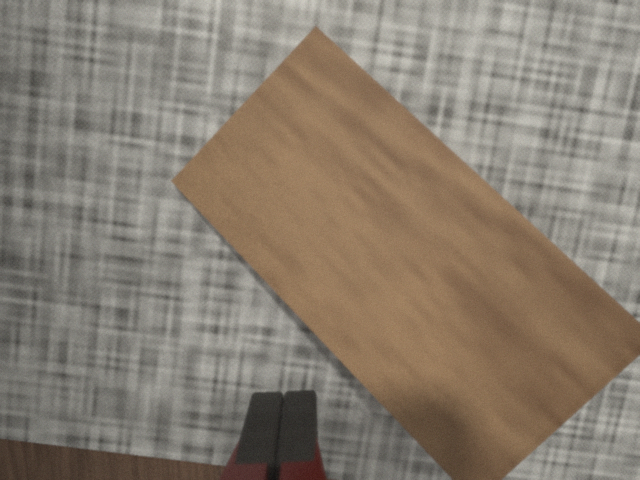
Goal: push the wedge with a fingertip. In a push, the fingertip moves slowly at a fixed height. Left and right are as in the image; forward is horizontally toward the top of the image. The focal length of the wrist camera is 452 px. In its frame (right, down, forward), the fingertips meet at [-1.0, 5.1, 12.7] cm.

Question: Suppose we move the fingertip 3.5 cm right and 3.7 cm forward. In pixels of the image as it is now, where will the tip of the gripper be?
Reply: [413, 293]

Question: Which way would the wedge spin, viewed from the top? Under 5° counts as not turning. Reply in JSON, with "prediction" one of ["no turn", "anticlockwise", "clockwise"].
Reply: {"prediction": "no turn"}
